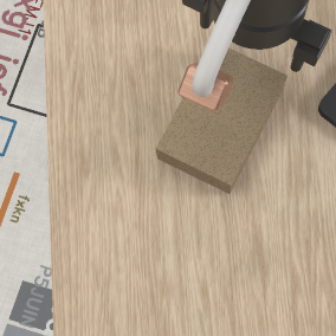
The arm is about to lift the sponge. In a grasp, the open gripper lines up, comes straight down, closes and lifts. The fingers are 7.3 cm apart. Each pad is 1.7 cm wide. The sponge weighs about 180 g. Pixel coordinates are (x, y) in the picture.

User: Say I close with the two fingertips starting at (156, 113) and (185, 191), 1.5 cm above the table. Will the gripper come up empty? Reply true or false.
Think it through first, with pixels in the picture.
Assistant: Way in: clear.
The fingers overlap it by 1.5 cm from their tips.
They meet a corner or a slope.
That's too steep for friction to hold.
Answer: true
